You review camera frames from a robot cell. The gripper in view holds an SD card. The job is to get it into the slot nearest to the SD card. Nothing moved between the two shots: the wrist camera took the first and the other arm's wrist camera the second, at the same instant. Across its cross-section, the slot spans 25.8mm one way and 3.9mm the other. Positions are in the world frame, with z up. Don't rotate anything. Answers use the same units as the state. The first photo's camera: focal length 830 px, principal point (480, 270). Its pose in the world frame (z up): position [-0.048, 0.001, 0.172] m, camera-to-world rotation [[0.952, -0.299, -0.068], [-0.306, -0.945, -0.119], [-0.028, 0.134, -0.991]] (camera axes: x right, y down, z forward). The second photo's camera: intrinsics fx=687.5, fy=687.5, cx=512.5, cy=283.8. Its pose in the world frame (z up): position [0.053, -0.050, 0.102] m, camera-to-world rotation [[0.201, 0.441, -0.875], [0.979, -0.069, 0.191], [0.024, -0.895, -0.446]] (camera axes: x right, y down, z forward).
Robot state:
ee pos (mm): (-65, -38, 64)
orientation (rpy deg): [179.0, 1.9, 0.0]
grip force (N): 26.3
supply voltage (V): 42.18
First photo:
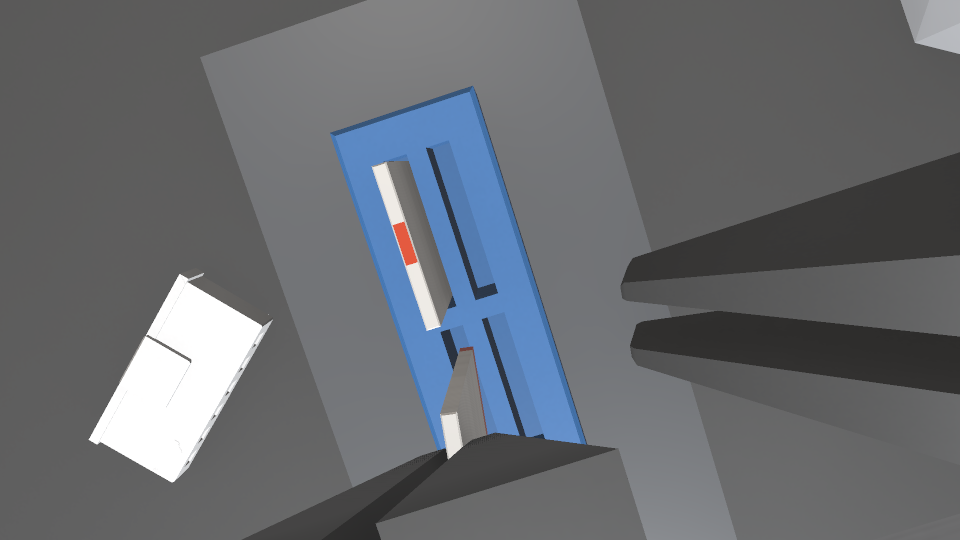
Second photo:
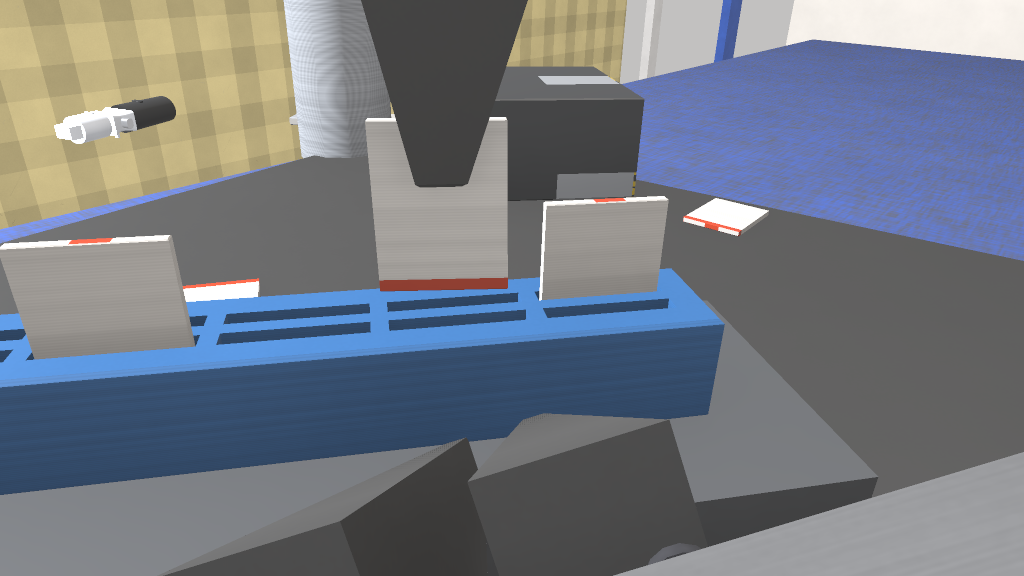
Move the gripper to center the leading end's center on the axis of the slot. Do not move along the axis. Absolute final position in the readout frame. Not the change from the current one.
(-65, -36, 64)

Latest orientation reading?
[179.0, 1.9, 0.0]
